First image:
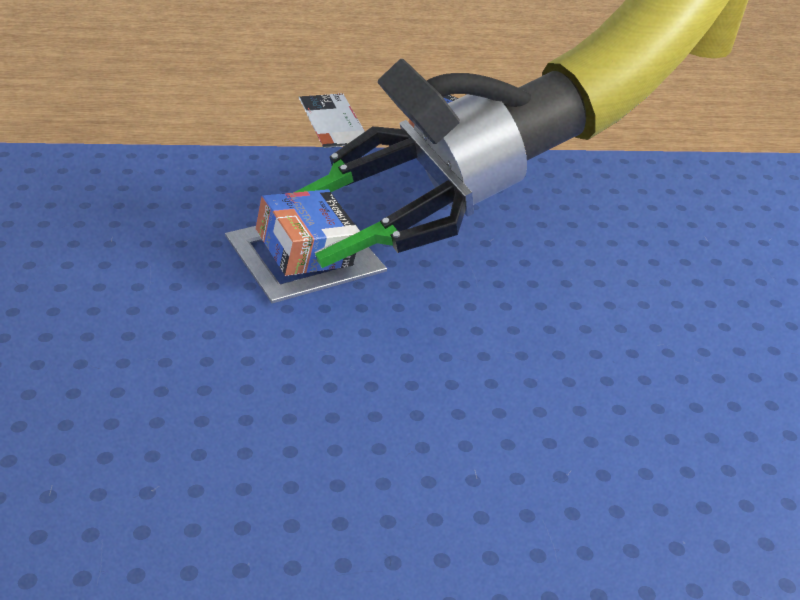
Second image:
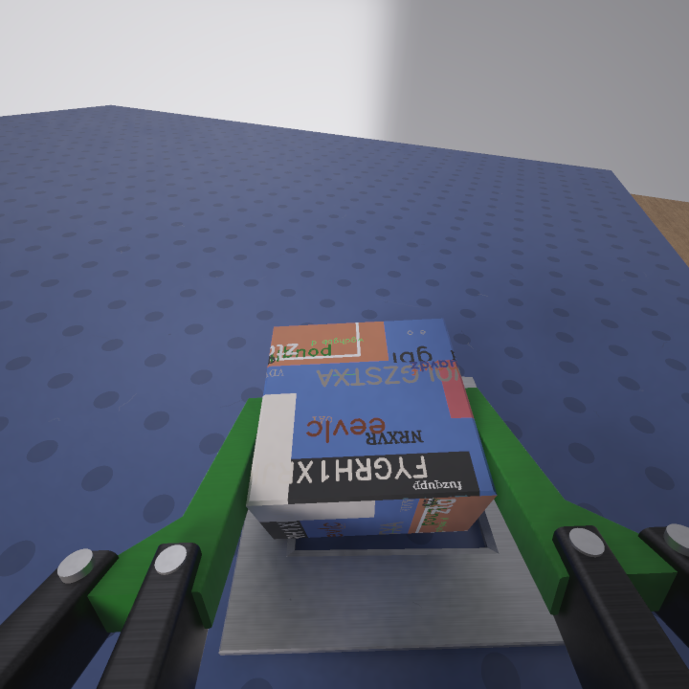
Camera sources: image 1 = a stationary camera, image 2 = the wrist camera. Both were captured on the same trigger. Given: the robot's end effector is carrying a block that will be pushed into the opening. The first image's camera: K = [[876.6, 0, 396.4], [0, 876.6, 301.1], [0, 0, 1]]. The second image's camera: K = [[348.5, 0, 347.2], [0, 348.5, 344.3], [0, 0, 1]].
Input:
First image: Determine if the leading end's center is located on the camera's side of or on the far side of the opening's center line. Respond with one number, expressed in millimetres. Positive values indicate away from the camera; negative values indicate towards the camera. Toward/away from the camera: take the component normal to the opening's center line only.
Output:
-6.3
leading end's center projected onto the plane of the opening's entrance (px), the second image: [362, 458]
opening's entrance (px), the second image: [382, 459]
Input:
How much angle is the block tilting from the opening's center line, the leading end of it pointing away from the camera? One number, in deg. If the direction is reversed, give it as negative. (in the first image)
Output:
1
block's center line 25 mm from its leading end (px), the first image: [310, 219]
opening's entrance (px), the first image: [299, 251]
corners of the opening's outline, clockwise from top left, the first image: [249, 240], [317, 223], [350, 263], [280, 282]
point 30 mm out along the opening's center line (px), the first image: [300, 216]
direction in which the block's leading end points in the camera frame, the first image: [-0.25, 0.75, 0.62]
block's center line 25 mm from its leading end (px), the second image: [363, 403]
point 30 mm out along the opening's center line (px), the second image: [395, 399]
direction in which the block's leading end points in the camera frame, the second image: [0.04, 0.66, 0.75]
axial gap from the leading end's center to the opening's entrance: 7.8 mm
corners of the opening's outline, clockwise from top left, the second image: [306, 396], [443, 398], [489, 545], [294, 548]
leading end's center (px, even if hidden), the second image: [364, 445]
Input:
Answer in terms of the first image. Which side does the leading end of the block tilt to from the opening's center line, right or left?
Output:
left
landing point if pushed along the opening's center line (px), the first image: [303, 257]
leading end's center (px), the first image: [303, 248]
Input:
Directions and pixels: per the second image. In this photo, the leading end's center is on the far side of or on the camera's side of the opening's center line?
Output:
camera's side
